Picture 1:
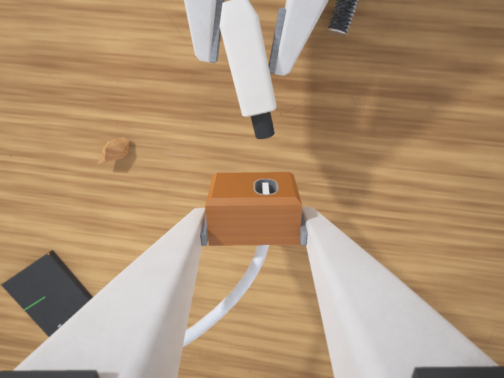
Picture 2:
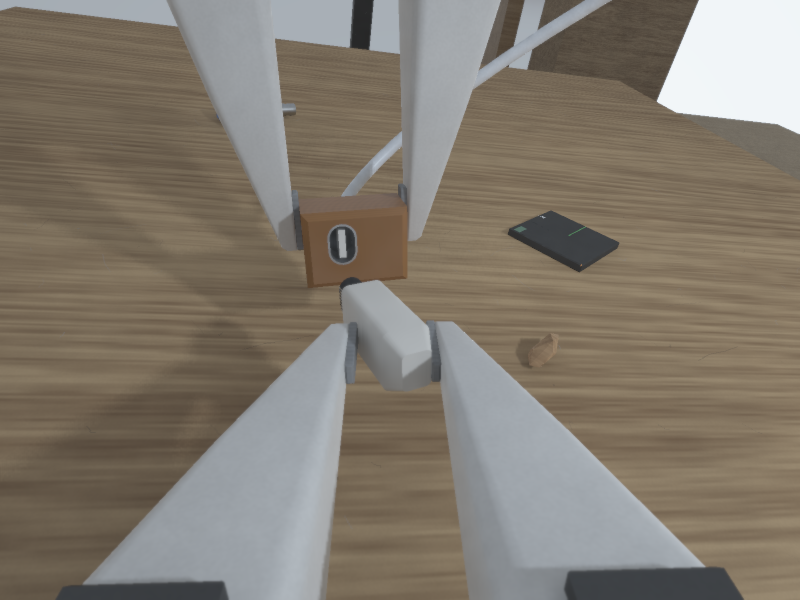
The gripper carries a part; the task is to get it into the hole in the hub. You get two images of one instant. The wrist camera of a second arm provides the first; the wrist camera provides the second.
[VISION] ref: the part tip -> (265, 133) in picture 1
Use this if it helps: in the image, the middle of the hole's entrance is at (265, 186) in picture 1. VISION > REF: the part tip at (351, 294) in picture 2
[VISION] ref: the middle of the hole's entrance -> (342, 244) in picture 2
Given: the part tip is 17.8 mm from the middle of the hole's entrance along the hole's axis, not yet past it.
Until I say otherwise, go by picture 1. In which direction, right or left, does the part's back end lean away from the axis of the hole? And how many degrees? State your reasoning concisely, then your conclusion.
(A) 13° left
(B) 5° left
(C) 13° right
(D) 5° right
Leading end at (265, 133)
30 mm back along its center line: (246, 51)
If it were straight, that would be at (265, 48)
The difference has a component of 19.3 px left
At about 2.94 px/mm, that's 19.3 / 2.94 = 6.6 mm
Its back end leans asin(6.6 / 30) = 13° that way, so its leading end points right
Final answer: A
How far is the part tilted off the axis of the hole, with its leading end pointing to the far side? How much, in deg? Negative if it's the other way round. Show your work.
If it were straight, the part would be seen about 72° from end-on
It's seen about 71° from end-on
Its back end leans 72 - 71 = 1° to the near side, so its leading end points to the far side
Final answer: 1
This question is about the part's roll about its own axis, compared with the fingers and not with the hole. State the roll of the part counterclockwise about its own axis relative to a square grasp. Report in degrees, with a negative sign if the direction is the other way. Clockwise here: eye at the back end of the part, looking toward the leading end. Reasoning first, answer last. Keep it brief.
Across its leading end, its midline runs from (255, 135) to (274, 131)
Square in the fingers, that would run from (255, 135) to (274, 131)
So it's rolled about 0°
Final answer: 0
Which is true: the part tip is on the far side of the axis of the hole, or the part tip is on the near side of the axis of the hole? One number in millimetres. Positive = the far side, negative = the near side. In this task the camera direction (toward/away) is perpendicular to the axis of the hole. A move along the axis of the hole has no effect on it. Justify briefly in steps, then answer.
Picture 1: leading end at (265, 133), hole at (265, 186)
Picture 2: leading end at (351, 294), hole at (342, 244)
Let g be the gap along the axis, d the offset away from picture 1's camera, and s the offset to the right in picture 1
s ≈ -0.5 mm
In picture 1 it looks 20.3 mm out along the axis: 0.89 g + 0.46 d = 20.3
In picture 2 it looks 15.2 mm out along the axis: 0.36 g + 0.9 d - 0.24 s = 15.2
Solving: g = 17.8 mm, d = 9.6 mm
Final answer: 9.6
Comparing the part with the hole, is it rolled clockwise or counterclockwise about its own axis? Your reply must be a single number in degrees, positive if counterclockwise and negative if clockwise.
0
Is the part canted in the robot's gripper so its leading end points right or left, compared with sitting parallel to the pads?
right
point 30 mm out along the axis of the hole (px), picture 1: (266, 107)
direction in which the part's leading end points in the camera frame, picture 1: [0.23, 0.86, 0.46]
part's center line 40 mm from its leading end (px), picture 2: (407, 359)
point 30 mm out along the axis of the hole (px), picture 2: (354, 282)
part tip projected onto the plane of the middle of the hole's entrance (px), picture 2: (344, 272)
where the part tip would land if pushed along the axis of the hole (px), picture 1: (264, 175)
